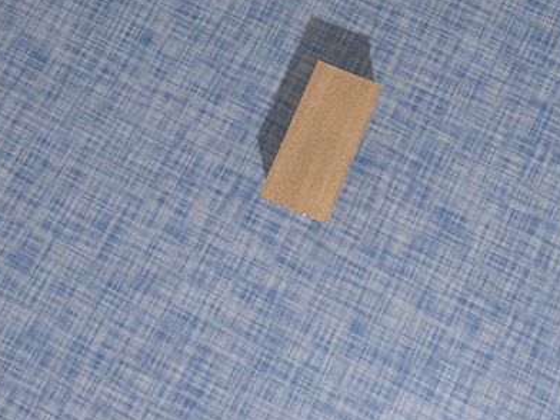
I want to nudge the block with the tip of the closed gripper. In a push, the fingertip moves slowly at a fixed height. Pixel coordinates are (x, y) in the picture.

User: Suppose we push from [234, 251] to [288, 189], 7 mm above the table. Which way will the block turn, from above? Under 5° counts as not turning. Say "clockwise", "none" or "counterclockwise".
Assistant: none
